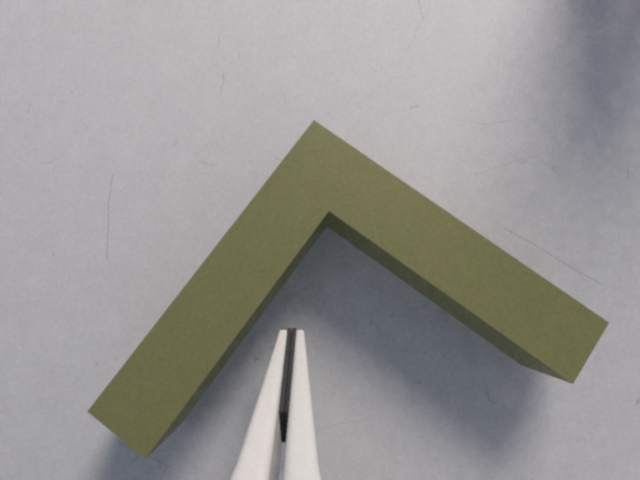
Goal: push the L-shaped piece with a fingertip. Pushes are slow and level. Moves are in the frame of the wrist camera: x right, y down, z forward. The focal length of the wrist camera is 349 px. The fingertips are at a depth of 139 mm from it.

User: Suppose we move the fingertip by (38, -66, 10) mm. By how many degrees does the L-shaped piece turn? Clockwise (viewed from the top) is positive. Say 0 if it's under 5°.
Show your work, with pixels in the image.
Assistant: The push goes from (292, 342) to (384, 181).
In the image, it goes mostly up.
The center of mass is at (335, 274).
The push's line passes through the center of mass.
Pushing up, through the center of mass, slides it with almost no turn.
Answer: 0
